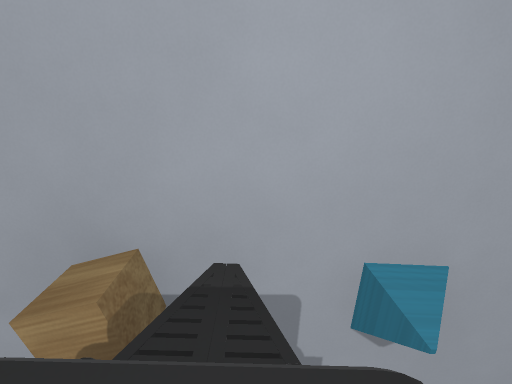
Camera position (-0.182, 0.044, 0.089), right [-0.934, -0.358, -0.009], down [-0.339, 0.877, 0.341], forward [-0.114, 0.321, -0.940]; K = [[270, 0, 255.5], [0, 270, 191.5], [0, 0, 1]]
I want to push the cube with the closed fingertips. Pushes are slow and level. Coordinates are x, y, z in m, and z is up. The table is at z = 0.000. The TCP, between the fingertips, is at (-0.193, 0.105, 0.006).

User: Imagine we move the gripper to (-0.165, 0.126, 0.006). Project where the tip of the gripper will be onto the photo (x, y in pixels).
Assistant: (138, 291)

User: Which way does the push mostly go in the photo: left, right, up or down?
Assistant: left

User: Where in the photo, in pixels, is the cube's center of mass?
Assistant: (101, 313)

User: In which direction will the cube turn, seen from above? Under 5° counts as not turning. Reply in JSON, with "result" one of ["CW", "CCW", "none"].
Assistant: {"result": "none"}

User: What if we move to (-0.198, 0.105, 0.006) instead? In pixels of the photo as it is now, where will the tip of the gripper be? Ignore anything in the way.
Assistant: (238, 274)
